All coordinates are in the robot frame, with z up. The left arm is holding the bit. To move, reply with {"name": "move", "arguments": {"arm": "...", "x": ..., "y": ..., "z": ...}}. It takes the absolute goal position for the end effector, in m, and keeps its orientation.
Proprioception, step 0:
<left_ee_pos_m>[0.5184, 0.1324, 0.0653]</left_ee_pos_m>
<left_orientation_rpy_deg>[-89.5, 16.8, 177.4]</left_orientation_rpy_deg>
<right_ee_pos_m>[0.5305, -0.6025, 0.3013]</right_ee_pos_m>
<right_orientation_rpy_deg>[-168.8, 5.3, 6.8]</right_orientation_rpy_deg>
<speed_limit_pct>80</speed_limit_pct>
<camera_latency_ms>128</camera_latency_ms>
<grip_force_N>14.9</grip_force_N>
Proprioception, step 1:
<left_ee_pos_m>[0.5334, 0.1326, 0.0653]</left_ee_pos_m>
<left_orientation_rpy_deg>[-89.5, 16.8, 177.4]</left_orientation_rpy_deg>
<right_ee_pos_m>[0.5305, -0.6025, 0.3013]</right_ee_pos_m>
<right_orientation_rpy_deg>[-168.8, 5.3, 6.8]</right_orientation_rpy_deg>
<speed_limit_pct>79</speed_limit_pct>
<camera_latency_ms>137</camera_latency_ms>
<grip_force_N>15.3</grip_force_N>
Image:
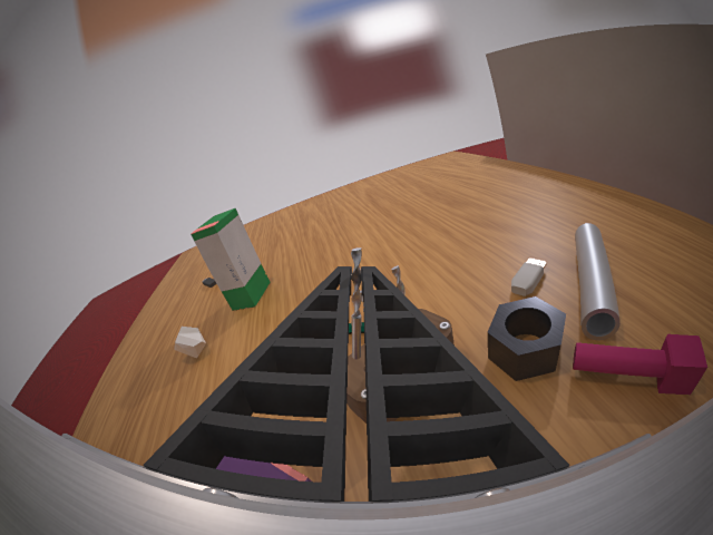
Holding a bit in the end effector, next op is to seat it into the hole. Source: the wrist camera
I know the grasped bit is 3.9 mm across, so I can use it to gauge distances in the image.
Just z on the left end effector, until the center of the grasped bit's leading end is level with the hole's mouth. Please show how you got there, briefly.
Now at [0.5334, 0.1326, 0.0653]
Move by [0.0000, 0.0000, -0.0124]
x: 0.5334 + 0.0000 = 0.5334
y: 0.1326 + 0.0000 = 0.1326
z: 0.0653 - 0.0124 = 0.0529
So: {"name": "move", "arguments": {"arm": "left", "x": 0.5334, "y": 0.1326, "z": 0.0529}}
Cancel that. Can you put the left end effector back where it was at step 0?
{"name": "move", "arguments": {"arm": "left", "x": 0.5184, "y": 0.1324, "z": 0.0653}}
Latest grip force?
15.3 N
